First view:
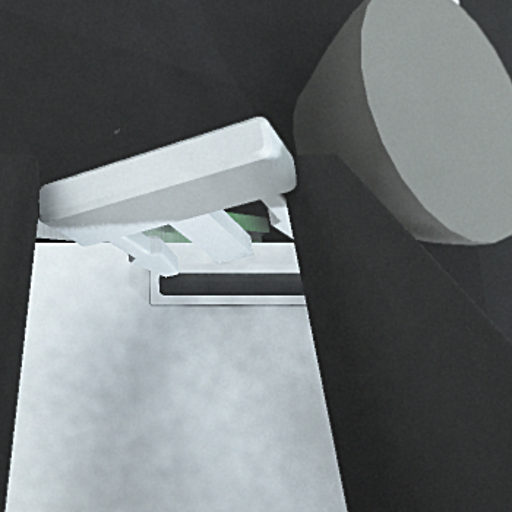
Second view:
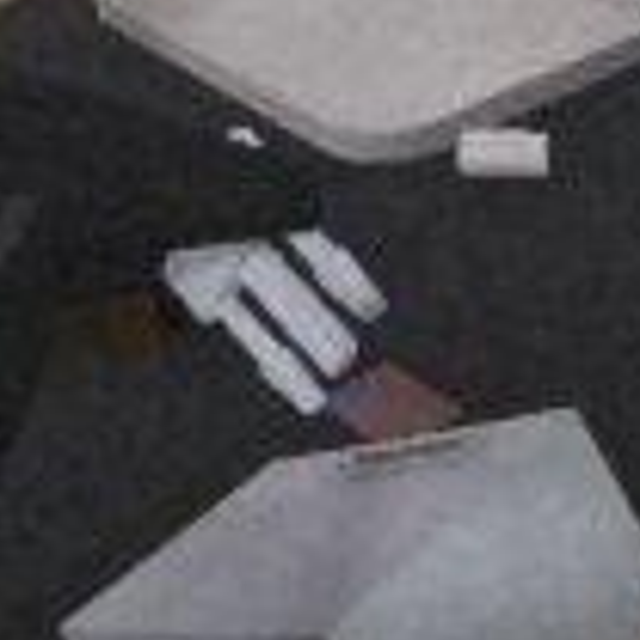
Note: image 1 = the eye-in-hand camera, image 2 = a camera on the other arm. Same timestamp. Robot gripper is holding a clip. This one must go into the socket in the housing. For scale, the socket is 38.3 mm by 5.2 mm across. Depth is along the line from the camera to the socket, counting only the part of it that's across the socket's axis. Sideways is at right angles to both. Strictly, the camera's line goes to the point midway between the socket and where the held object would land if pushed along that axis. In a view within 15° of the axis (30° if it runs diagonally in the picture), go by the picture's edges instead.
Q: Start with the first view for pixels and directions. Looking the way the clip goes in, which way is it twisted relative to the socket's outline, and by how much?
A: Counterclockwise, 6°

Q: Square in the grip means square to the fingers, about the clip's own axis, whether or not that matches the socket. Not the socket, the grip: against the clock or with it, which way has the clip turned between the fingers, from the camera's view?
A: against

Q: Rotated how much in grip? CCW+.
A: +5°

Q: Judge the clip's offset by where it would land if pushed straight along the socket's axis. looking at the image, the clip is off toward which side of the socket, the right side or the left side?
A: the left side

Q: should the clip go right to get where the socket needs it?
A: yes

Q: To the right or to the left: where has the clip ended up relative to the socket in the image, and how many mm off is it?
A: To the left, 5 mm

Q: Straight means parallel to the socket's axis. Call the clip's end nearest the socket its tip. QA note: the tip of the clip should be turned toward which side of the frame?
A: Left

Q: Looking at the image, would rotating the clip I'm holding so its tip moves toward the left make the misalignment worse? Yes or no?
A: No

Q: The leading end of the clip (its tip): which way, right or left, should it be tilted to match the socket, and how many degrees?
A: Left, 25°
